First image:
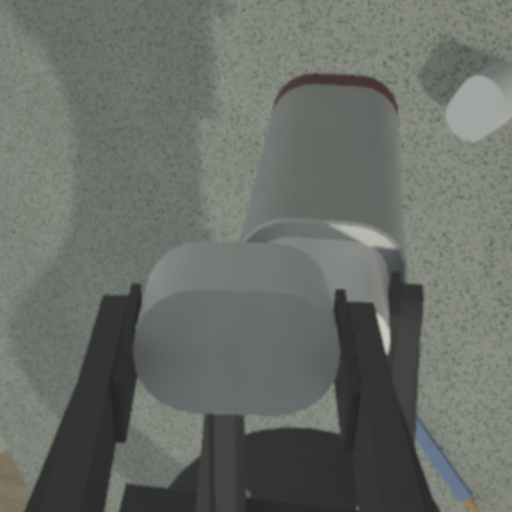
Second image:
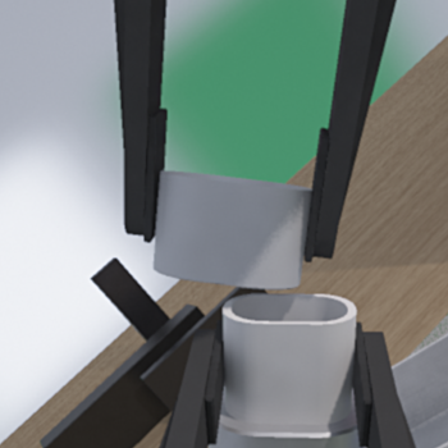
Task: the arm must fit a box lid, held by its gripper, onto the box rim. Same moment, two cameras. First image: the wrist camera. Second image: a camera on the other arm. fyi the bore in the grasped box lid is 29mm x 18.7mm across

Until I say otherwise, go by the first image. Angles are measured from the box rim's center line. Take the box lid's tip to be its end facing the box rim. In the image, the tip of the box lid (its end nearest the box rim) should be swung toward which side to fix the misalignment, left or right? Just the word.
right
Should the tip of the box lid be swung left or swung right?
It should be swung right.
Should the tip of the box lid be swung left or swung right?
It should be swung right.
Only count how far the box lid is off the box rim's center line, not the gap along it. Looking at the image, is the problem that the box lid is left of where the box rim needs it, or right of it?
It's left of it.
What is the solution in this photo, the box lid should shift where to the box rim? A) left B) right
B
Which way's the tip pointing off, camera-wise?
Away from the camera.
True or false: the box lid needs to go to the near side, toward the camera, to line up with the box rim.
False
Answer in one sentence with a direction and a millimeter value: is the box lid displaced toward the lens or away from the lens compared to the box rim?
It is displaced 8 mm toward the lens.
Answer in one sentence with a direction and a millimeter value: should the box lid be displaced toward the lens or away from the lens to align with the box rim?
It should be displaced 8 mm away from the lens.
